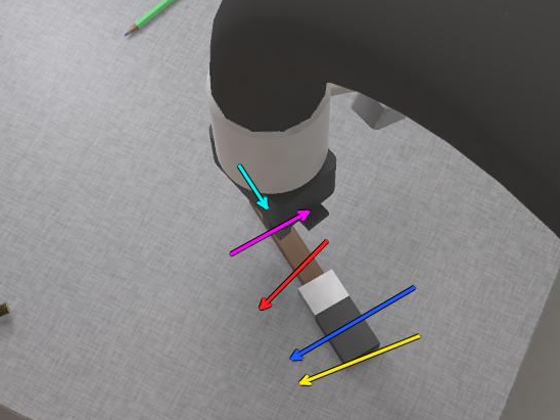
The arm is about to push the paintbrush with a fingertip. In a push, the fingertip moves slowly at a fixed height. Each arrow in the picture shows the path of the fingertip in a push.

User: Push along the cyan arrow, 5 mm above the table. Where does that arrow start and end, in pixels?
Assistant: From [239, 166] to [266, 207]

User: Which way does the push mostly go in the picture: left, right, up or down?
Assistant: down

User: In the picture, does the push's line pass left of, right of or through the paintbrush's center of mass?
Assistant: Through it

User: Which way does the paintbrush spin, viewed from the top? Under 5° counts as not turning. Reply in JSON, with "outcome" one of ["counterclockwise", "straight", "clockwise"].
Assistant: {"outcome": "straight"}
